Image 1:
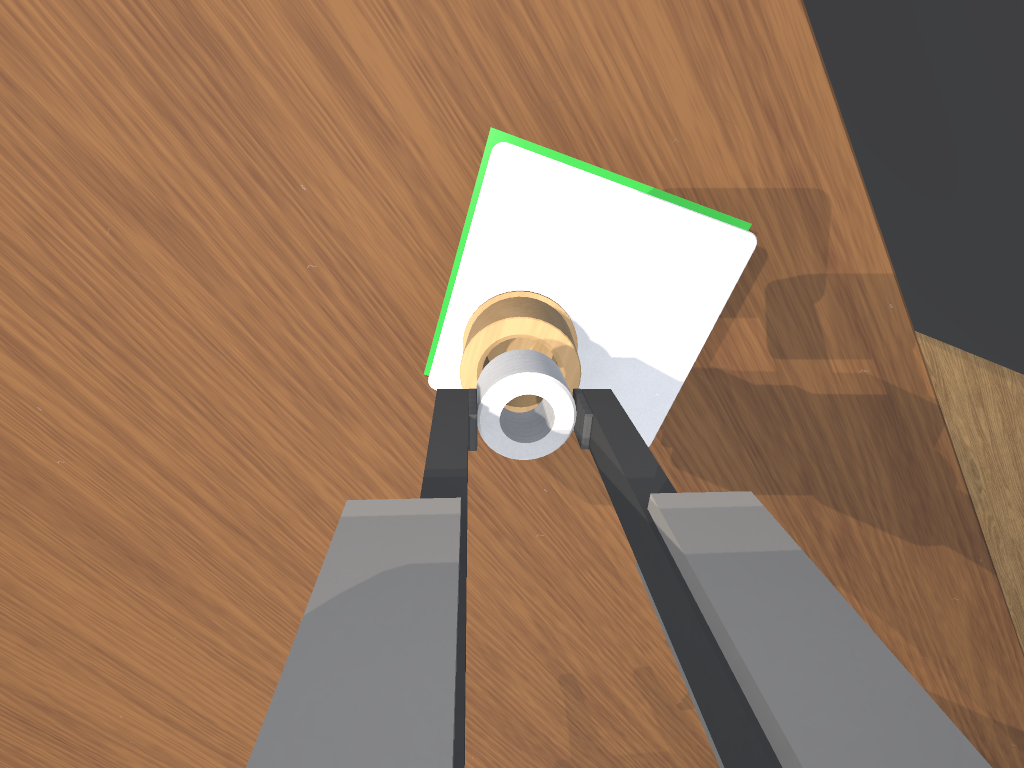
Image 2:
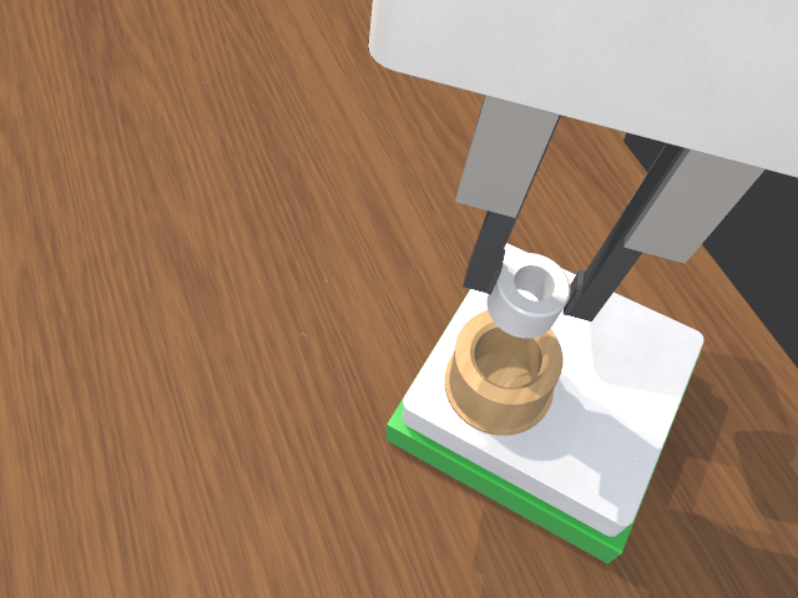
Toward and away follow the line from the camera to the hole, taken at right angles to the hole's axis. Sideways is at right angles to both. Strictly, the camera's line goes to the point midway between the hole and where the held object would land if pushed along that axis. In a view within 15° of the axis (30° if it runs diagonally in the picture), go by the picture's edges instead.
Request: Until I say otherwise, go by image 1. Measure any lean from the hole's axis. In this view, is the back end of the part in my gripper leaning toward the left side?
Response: No
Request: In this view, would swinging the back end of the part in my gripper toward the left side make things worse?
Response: No
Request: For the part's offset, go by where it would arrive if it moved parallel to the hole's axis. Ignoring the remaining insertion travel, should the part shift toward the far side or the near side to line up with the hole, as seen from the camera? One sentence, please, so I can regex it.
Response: It should shift toward the far side.
